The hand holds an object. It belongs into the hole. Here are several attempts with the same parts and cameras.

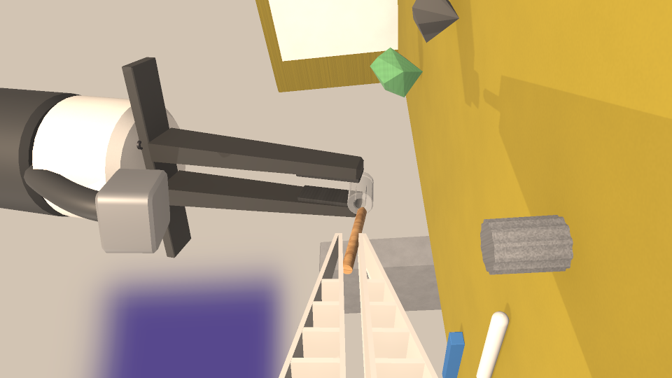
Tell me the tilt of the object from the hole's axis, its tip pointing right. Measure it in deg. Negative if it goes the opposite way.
6

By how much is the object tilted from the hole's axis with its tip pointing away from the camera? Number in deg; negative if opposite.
0

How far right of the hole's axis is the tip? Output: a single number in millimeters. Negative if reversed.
1.4

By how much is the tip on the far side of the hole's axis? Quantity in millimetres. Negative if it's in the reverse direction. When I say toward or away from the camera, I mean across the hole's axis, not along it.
-2.9

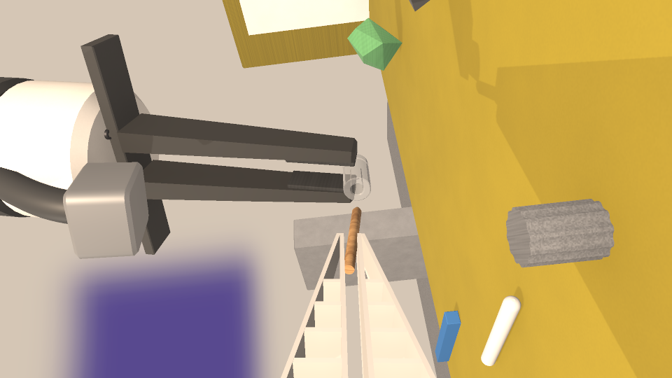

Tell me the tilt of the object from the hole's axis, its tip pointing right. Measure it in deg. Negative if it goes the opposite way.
6

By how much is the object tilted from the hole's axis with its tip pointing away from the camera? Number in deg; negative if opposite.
4

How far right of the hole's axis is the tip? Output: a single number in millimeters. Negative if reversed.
-0.7

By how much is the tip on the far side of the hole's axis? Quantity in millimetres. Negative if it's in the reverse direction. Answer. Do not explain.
10.4

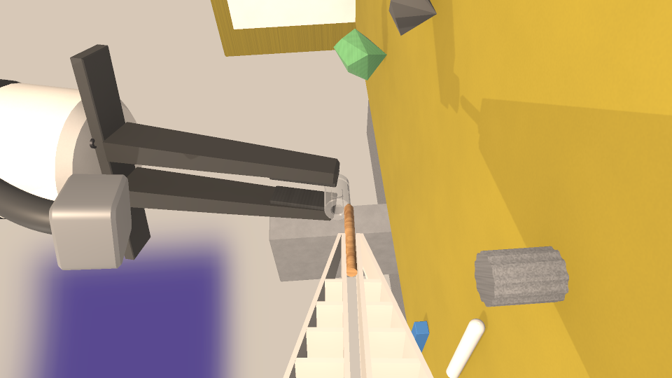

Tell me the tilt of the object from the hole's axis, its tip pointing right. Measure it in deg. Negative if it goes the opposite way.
1

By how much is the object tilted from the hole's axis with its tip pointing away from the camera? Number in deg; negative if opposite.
1

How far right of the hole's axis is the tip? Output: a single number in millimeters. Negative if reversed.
5.2

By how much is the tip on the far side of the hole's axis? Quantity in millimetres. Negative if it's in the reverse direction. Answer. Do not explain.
-3.6

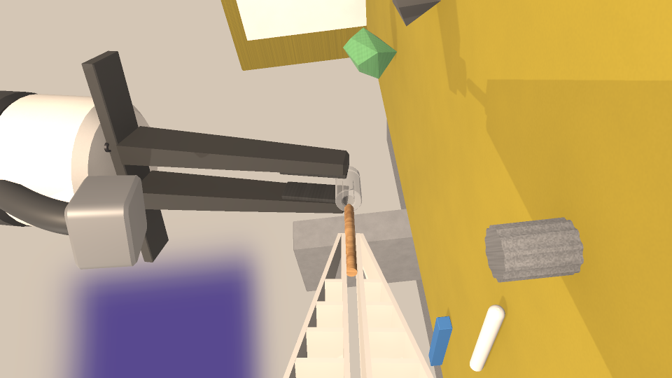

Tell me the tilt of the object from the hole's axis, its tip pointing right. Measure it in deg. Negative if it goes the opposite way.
0

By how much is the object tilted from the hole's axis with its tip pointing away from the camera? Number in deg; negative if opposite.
0

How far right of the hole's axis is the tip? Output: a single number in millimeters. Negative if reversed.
0.0

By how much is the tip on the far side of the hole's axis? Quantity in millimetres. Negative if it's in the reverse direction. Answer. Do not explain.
0.5

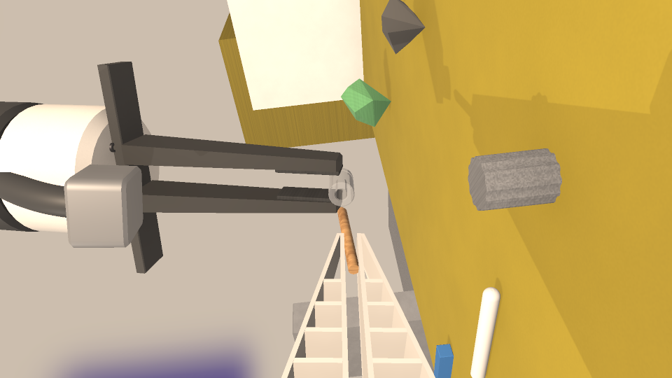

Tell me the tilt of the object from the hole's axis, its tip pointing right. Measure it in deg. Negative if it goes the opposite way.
-6

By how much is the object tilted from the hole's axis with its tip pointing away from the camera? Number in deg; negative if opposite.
-8

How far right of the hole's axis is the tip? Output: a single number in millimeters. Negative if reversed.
-0.1

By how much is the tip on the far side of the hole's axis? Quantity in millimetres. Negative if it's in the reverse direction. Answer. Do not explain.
3.9

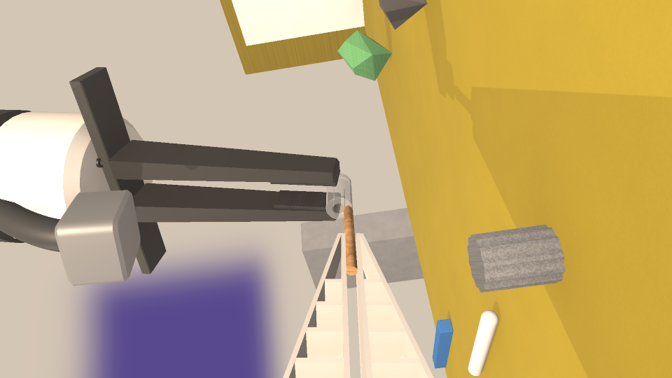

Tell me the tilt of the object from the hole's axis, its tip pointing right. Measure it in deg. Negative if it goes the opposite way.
-1

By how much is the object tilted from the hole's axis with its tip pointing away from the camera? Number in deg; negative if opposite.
2

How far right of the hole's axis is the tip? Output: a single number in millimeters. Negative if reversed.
4.1

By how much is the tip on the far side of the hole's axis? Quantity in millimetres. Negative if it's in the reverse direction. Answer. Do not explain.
-1.1

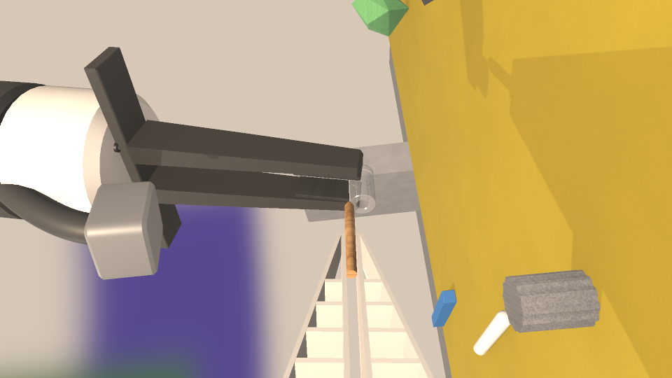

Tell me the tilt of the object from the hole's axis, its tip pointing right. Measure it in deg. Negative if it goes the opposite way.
0

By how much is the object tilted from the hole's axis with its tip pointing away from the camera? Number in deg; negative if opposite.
7

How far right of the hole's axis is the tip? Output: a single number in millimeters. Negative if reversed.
-6.3

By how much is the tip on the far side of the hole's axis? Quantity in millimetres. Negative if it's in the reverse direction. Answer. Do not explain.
-3.3
